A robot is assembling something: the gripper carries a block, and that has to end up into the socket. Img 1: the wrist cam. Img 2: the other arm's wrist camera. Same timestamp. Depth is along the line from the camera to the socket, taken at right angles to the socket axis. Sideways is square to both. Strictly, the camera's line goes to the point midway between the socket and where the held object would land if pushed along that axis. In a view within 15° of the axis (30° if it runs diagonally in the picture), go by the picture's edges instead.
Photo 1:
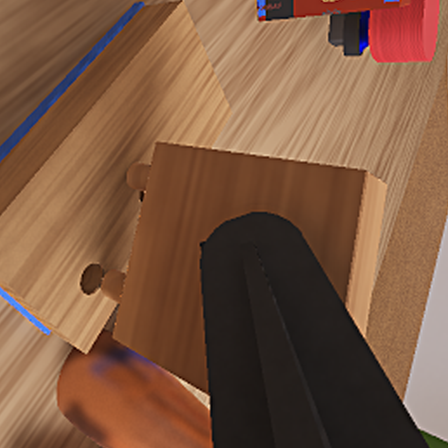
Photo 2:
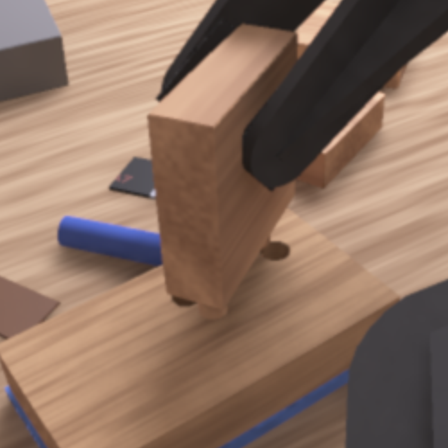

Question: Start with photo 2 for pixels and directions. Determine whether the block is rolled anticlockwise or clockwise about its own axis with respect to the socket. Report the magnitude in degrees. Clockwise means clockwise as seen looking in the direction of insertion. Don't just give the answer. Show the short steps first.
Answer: Across its tip, its midline runs from [224, 270] to [248, 277]
Matched to the socket, that would run from [228, 267] to [244, 281]
So it's rolled about 31° anticlockwise
So: 31° anticlockwise
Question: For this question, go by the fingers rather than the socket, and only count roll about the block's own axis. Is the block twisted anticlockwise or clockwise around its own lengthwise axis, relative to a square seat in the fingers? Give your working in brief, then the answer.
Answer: Across its tip, its midline runs from [224, 270] to [248, 277]
Square in the fingers, that would run from [228, 267] to [244, 281]
So it's rolled about 31° anticlockwise
So: anticlockwise
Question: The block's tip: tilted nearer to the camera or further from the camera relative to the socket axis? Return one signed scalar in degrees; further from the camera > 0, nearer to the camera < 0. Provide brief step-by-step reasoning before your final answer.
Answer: If it were straight, the block would be seen about 48° from end-on
It's seen about 49° from end-on
Its back end leans 49 - 48 = 1° further from the camera, so its tip points nearer to the camera
So: -1
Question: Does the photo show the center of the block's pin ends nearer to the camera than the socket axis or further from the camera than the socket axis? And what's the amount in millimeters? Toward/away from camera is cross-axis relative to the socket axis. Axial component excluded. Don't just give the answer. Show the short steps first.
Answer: Photo 2: tip at [236, 274], socket at [232, 272]
Photo 1: tip at [122, 227], socket at [122, 232]
Let g be the gap along the axis, d the offset away from photo 2's camera, and s the offset to the right in photo 2
s ≈ 1.4 mm
In photo 2 it looks -0.6 mm out along the axis: 0.74 g + 0.67 d = -0.6
In photo 1 it looks -1.5 mm across the axis (down is positive): 0.84 d + 0.54 s = -1.5
Solving: g = 1.6 mm, d = -2.7 mm
So: 2.7 mm nearer
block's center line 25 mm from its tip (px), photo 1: [183, 248]
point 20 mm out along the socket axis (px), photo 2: [229, 223]
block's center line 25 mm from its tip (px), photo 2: [233, 211]
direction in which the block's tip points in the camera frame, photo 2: [-0.02, 0.78, 0.63]
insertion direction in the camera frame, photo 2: [-0.02, 0.77, 0.64]
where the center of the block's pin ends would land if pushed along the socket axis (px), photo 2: [236, 277]
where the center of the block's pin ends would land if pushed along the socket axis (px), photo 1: [119, 226]
